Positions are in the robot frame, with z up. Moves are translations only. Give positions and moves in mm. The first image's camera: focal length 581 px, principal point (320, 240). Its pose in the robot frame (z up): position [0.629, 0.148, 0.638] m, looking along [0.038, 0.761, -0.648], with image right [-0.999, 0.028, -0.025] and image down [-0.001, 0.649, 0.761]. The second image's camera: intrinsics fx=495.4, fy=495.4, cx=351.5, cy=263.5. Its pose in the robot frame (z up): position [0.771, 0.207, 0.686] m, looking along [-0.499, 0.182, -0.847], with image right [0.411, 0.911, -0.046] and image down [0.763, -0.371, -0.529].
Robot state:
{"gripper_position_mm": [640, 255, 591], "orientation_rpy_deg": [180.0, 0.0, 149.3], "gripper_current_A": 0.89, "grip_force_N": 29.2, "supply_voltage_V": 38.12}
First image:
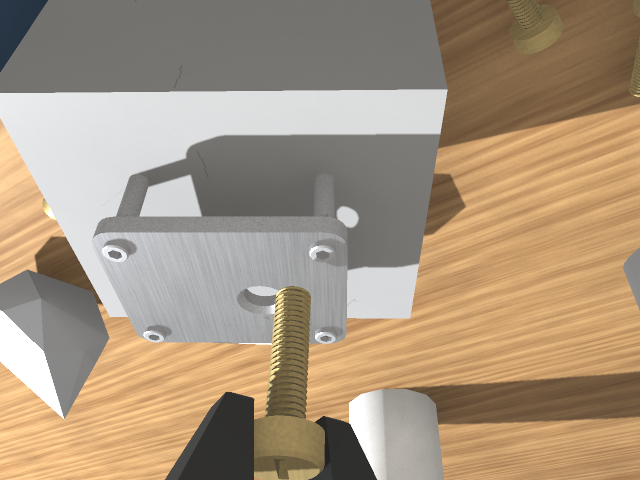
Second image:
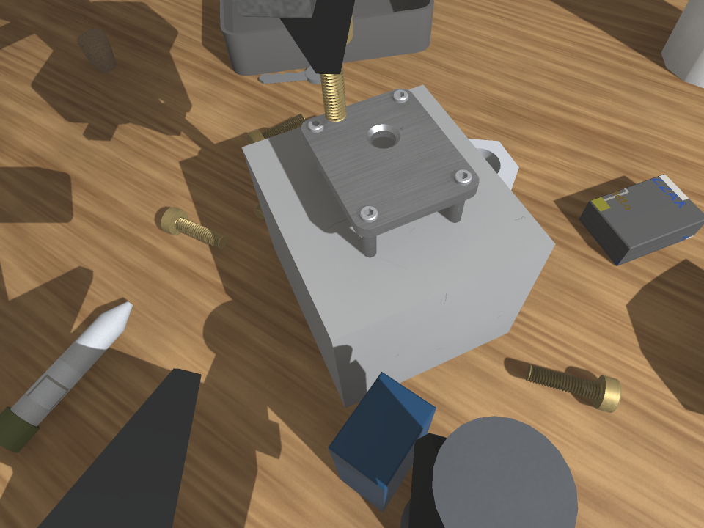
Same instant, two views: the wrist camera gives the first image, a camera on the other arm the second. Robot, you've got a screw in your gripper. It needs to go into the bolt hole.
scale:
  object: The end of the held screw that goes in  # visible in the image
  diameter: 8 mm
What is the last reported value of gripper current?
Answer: 0.89 A

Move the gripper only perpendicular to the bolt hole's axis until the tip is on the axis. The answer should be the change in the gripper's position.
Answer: [9, 14, 0]
